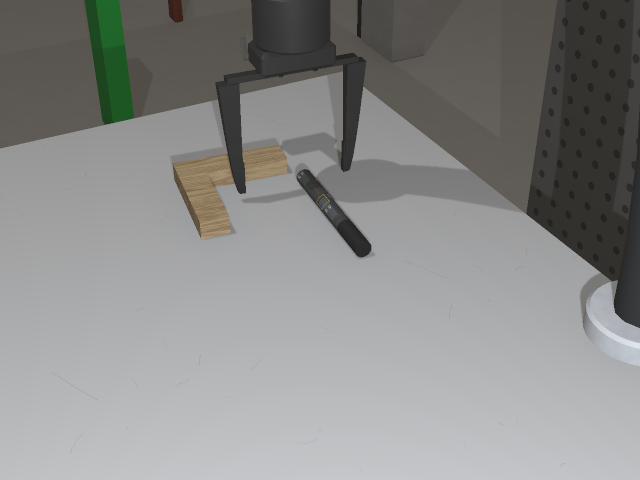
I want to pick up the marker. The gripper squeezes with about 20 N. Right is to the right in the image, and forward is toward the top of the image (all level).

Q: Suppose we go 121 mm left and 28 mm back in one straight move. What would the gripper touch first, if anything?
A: The L-shaped block
